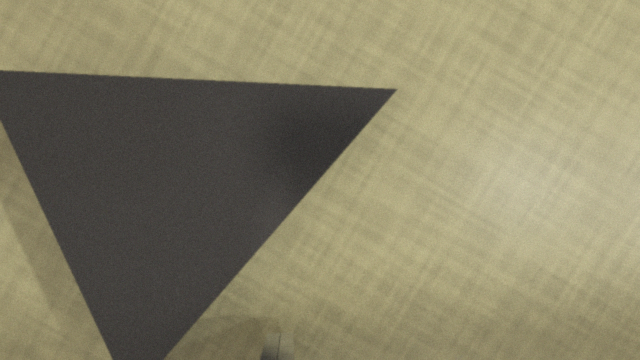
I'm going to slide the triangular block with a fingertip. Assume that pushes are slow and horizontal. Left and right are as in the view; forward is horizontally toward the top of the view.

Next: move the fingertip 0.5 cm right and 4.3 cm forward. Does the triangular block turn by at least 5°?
Yes.
